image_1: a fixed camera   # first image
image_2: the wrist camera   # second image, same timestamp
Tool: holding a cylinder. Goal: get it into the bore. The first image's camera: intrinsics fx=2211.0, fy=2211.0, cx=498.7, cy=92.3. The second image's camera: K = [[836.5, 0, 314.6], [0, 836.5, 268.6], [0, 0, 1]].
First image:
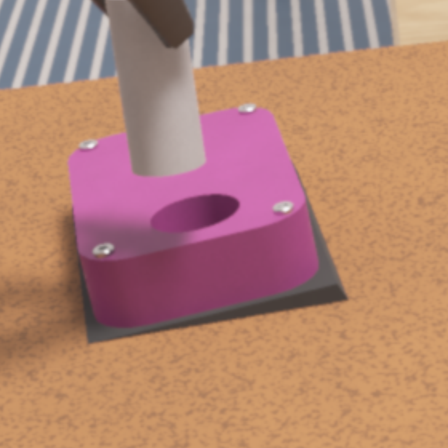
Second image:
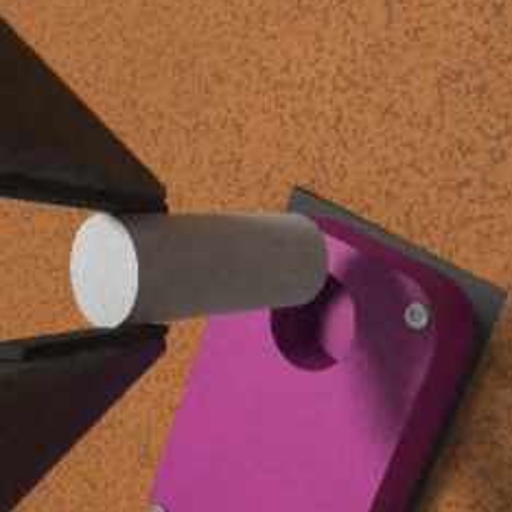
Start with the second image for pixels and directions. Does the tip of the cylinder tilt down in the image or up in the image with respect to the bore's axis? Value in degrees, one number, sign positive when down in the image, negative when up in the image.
-3
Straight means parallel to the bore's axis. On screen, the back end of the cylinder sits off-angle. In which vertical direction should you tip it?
Up
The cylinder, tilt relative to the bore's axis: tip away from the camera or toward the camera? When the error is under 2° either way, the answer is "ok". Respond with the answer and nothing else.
Toward
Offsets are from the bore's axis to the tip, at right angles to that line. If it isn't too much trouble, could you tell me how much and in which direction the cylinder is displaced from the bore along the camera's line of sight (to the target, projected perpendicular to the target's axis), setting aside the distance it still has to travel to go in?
9 mm toward the camera
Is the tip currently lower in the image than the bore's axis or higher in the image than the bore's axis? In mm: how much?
Higher, 11 mm
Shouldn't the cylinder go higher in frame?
No
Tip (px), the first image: [168, 165]
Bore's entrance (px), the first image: [195, 212]
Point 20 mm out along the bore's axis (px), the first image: [176, 130]
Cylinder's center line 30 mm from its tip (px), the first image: [148, 29]
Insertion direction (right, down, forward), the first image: [0.16, 0.92, 0.35]
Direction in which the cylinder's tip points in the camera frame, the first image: [0.10, 0.96, 0.25]
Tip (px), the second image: [293, 259]
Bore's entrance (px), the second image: [310, 319]
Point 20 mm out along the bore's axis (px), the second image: [244, 325]
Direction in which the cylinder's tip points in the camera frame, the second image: [0.66, -0.05, 0.75]
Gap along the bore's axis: 18 mm
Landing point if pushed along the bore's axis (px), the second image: [348, 260]
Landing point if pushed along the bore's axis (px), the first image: [185, 239]
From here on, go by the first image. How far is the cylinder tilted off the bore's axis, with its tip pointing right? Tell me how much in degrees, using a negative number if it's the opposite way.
-4
